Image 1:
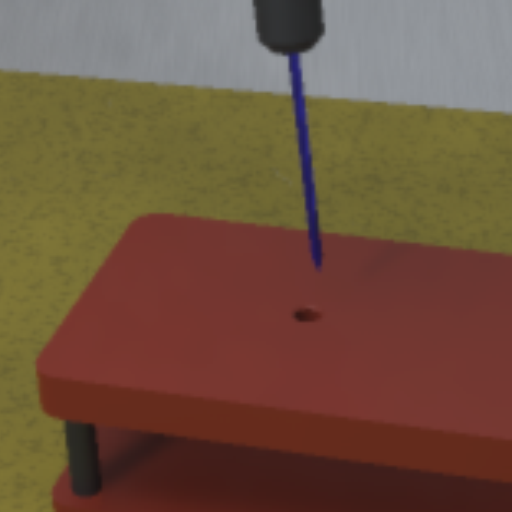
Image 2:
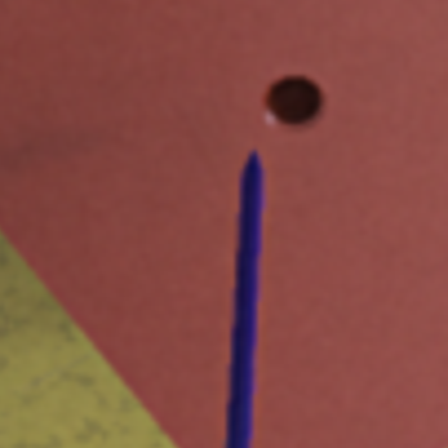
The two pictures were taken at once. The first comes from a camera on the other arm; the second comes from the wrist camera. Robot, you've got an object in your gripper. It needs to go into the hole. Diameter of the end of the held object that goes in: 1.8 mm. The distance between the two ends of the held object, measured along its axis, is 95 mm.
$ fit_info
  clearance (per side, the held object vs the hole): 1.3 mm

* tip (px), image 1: (318, 272)
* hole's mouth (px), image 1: (307, 313)
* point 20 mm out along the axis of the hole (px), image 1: (304, 199)
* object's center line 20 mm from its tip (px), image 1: (304, 147)
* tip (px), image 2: (253, 149)
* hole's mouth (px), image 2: (294, 103)
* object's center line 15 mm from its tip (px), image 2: (246, 289)
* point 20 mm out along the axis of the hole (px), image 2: (304, 242)
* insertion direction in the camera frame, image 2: [0.01, -0.63, 0.77]
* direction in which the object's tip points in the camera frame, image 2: [0.06, -0.77, 0.63]
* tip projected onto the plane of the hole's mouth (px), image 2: (252, 111)
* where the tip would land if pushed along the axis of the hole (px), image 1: (319, 304)

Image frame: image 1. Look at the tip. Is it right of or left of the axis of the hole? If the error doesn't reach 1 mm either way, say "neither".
right

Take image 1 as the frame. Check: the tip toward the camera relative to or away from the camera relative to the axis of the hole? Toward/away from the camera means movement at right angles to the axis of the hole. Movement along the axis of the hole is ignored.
away

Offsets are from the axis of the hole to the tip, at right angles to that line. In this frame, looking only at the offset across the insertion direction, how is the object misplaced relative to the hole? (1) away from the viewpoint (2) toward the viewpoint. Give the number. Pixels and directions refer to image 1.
1

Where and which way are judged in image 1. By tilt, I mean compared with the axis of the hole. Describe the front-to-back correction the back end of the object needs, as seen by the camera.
Leaning toward the camera

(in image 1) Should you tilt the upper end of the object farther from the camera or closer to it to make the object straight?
closer

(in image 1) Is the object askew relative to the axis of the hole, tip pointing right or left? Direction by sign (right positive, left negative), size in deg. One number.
5

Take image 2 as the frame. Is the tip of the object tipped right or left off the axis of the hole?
right

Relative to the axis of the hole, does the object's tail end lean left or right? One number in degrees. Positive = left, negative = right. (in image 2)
4
